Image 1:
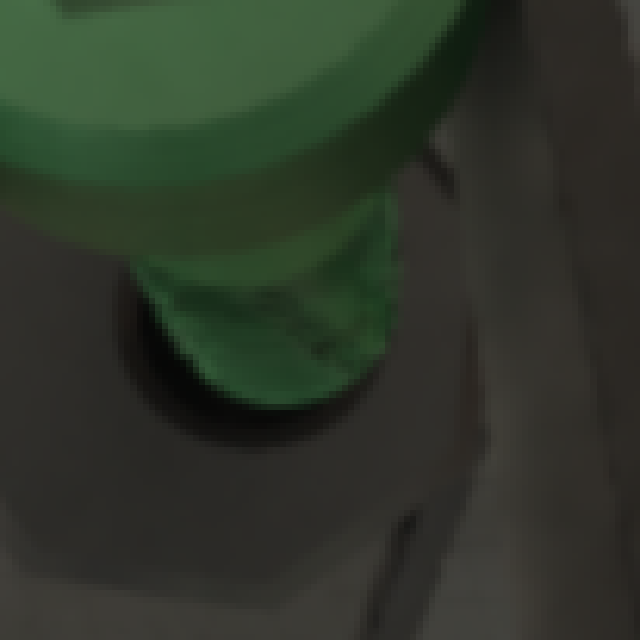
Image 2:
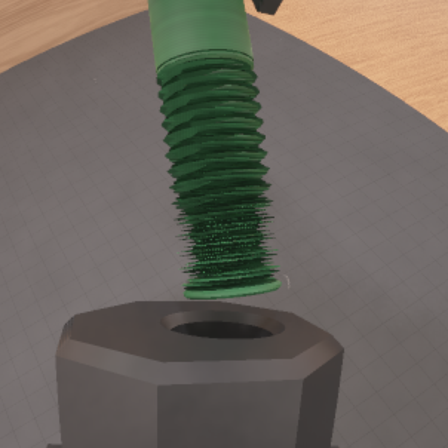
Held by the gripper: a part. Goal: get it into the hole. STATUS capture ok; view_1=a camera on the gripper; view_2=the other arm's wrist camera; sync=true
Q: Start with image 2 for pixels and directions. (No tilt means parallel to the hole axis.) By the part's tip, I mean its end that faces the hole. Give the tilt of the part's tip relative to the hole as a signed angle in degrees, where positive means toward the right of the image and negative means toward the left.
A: +9.1°

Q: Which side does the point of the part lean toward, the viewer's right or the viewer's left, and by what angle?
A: The viewer's right, 9.1°

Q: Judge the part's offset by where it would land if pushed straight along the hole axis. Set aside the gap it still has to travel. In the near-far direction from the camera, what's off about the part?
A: It's too far from the camera.

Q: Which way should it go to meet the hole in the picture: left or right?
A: Left

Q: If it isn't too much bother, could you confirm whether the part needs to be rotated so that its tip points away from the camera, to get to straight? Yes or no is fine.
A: Yes
